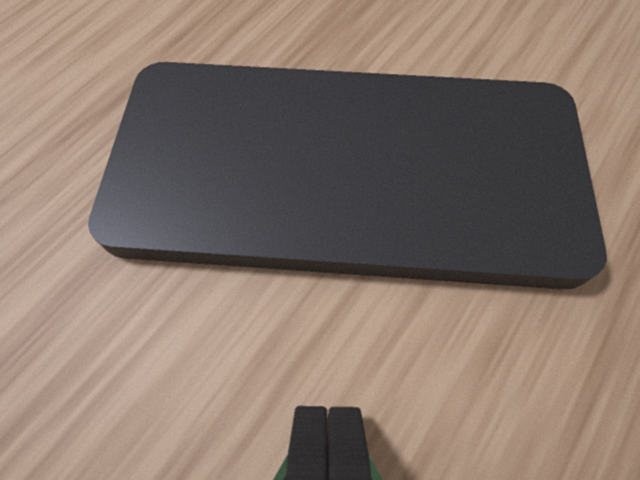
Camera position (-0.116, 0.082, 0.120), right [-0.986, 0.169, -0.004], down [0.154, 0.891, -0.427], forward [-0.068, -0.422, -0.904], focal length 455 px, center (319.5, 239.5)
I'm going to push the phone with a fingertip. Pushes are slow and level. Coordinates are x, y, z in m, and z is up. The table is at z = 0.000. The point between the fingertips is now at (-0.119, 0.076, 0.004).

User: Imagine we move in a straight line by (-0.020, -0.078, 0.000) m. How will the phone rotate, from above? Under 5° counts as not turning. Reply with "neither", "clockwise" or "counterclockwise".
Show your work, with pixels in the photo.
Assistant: The push goes from (327, 423) to (345, 146).
In the photo, it goes mostly up.
The center of mass is at (346, 165).
The push's line passes through the center of mass.
Pushing up, through the center of mass, slides it with almost no turn.
Answer: neither
